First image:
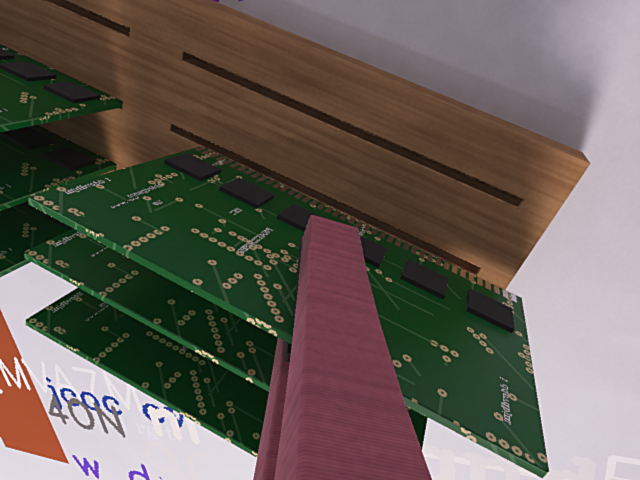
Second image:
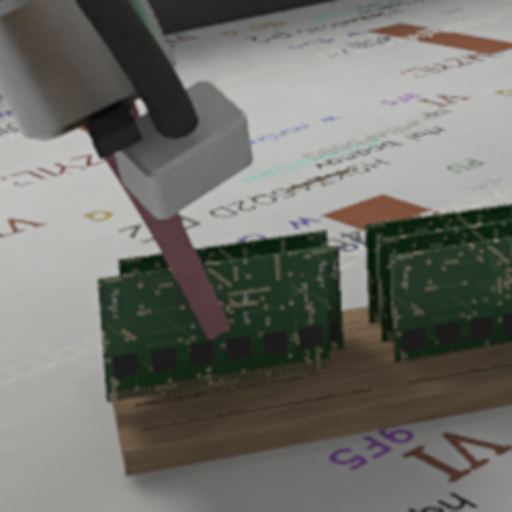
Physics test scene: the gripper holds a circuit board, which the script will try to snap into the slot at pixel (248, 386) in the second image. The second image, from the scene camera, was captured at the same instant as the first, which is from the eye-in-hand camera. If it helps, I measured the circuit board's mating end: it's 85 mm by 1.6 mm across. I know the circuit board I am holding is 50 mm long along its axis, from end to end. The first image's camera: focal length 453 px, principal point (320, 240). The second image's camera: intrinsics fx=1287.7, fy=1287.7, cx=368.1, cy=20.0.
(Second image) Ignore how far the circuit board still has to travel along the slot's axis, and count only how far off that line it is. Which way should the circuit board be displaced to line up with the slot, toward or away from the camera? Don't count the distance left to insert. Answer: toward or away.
away
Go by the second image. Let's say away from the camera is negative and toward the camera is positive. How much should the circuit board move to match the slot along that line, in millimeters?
-0.8 mm
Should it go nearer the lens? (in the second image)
No
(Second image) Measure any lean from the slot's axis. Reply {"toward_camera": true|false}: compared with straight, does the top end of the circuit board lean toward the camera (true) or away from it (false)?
{"toward_camera": true}
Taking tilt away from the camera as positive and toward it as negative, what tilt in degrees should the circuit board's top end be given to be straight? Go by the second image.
+3°
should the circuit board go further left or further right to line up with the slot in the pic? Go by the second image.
further right
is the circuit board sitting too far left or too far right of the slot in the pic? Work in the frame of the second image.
too far left
